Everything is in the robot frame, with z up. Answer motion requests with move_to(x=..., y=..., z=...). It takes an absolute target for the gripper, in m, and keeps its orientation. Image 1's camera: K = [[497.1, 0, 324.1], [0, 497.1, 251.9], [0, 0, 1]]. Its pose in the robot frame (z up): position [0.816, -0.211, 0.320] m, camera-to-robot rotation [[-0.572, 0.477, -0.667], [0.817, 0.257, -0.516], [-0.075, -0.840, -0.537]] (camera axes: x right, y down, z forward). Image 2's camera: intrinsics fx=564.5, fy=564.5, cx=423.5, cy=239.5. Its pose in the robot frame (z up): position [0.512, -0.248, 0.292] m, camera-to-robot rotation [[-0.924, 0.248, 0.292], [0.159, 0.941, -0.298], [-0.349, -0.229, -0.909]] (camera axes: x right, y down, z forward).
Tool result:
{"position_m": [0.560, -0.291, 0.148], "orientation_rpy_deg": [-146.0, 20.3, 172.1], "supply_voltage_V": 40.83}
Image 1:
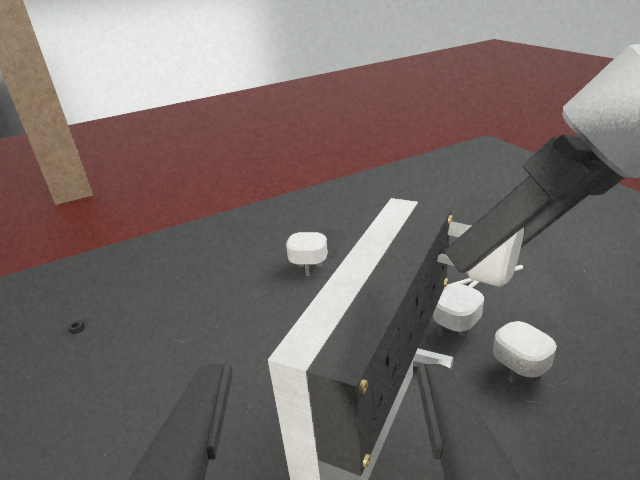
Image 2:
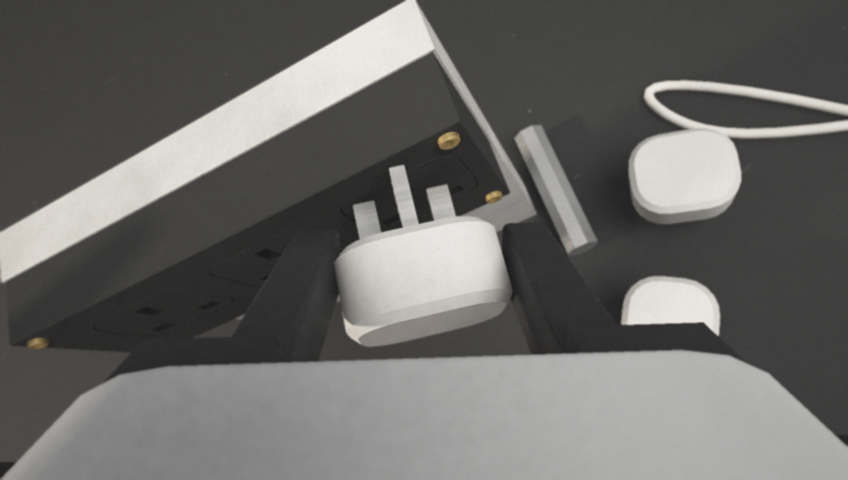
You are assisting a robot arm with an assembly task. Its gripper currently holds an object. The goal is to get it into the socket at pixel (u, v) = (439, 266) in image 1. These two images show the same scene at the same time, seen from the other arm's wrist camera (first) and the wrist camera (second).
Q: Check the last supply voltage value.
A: 40.83 V
